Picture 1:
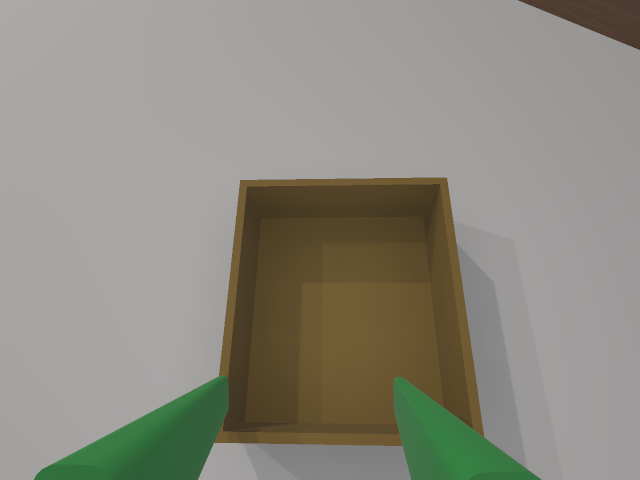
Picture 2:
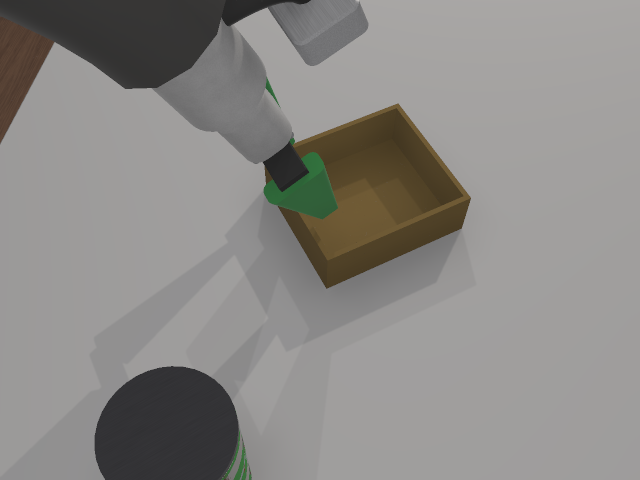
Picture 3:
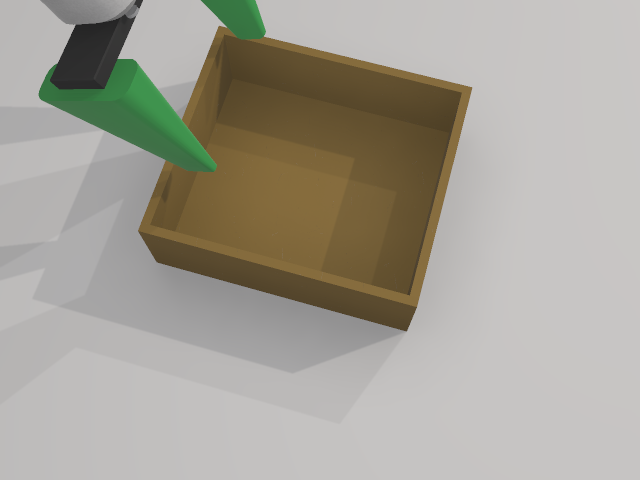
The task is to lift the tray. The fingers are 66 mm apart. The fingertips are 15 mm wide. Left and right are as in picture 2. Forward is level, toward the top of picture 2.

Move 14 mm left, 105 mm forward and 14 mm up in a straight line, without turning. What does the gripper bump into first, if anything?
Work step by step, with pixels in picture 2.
Path of the gripper's tip: (307, 178) to (291, 64)
Height above the table: 46 mm to 60 mm
Nothing is in the way.
Answer: Nothing
